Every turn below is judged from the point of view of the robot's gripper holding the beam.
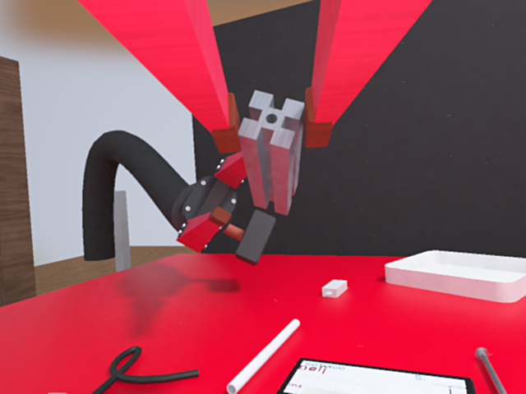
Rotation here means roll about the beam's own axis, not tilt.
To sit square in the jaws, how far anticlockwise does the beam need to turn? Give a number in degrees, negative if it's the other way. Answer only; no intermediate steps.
21
